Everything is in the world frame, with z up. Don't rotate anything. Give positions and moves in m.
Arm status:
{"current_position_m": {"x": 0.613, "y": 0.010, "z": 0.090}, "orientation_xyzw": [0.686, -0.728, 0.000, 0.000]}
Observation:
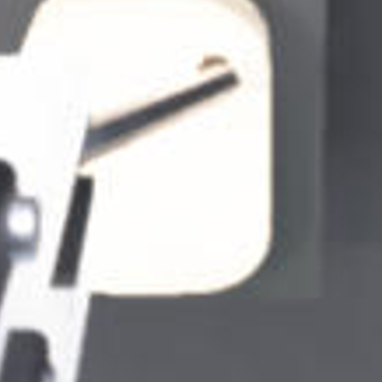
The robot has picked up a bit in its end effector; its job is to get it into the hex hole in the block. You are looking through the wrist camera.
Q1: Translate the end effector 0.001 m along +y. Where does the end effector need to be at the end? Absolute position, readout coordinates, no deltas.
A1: {"x": 0.613, "y": 0.011, "z": 0.090}
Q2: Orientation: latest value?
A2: [0.686, -0.728, 0.000, 0.000]
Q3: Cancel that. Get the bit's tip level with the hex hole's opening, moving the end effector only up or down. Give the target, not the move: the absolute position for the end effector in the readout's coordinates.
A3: {"x": 0.613, "y": 0.010, "z": 0.086}
